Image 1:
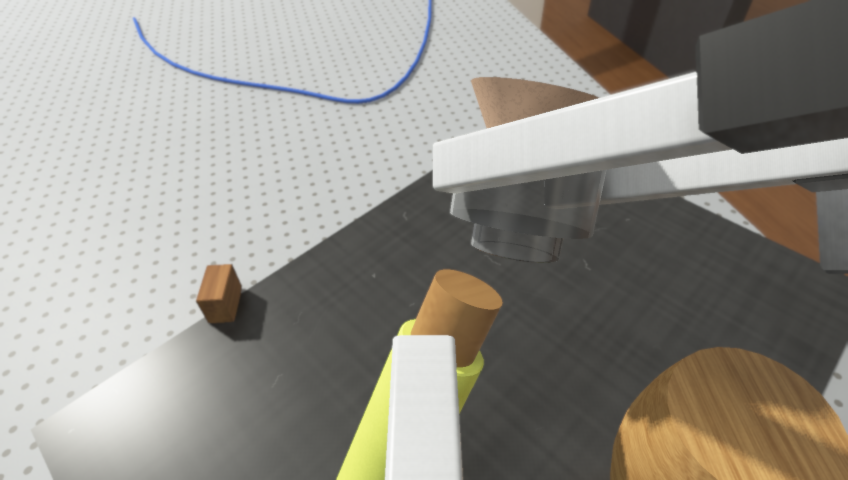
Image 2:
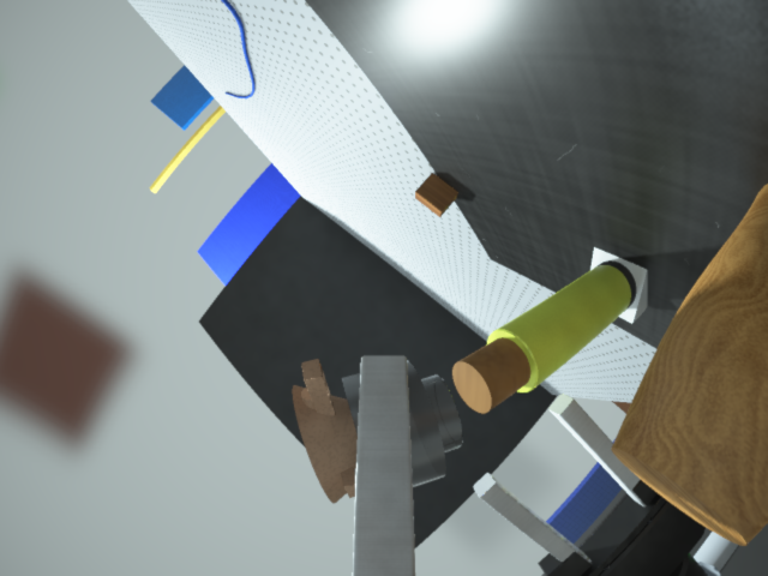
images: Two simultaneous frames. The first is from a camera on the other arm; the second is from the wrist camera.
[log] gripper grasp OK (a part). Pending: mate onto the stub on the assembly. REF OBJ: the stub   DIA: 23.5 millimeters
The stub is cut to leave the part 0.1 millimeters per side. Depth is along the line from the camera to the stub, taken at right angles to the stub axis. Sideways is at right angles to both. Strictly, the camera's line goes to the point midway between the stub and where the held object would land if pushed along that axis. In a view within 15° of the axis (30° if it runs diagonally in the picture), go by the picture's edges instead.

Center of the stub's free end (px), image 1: (468, 288)
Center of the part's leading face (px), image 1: (514, 251)
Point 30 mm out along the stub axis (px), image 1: (507, 205)
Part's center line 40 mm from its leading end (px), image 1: (537, 121)
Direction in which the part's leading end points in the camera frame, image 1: [-0.14, 0.97, 0.19]
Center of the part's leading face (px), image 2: (447, 411)
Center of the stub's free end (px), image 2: (471, 387)
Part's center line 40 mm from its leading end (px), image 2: (338, 443)
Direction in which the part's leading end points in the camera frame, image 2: [0.96, -0.24, 0.16]
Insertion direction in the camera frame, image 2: [0.85, -0.35, 0.40]
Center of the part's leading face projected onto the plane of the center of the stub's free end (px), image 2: (483, 388)
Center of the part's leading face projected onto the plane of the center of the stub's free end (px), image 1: (492, 296)
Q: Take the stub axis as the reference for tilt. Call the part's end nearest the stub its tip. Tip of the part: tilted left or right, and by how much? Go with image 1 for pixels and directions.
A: Right by 15°
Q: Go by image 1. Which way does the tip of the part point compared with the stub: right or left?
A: Right
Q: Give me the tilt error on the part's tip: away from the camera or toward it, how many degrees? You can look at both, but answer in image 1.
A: Toward the camera, 5°
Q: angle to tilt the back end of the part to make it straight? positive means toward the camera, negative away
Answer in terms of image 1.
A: +5°
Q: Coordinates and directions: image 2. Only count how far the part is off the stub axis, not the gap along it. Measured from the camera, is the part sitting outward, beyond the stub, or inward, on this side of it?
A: Inward
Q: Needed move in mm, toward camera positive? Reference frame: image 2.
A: -7.8 mm
